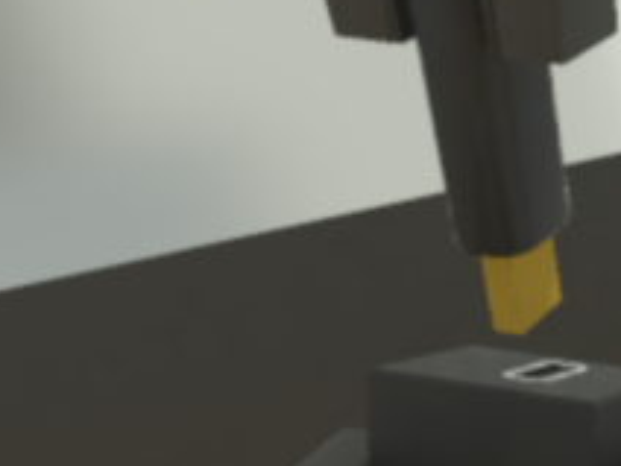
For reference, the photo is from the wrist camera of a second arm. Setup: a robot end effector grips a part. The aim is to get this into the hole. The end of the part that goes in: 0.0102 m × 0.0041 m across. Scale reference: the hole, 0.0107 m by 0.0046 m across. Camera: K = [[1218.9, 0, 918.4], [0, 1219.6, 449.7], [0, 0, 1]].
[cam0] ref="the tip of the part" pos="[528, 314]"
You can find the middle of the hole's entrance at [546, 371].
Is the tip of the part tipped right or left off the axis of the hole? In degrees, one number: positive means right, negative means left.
9

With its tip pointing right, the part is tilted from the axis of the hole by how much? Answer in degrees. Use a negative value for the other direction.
9

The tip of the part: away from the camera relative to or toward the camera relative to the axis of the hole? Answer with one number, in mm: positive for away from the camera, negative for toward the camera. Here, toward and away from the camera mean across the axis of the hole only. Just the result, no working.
-3.7

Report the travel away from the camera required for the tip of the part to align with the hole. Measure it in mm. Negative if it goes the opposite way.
3.7

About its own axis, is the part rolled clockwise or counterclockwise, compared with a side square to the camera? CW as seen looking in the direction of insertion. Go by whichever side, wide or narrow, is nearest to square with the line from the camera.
clockwise

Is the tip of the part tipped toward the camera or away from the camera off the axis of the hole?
away

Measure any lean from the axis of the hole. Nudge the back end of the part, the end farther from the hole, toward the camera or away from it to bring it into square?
Away from it

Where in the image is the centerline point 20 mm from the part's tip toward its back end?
[503, 160]

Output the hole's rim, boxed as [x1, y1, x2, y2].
[507, 362, 583, 380]

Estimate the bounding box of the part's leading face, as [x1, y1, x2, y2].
[491, 293, 563, 336]

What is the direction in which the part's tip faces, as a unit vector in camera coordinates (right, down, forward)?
[-0.04, 0.82, 0.57]

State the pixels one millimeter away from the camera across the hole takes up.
1.6

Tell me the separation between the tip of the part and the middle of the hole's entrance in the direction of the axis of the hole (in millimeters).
7.8 mm

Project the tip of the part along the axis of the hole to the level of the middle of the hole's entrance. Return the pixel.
[527, 376]
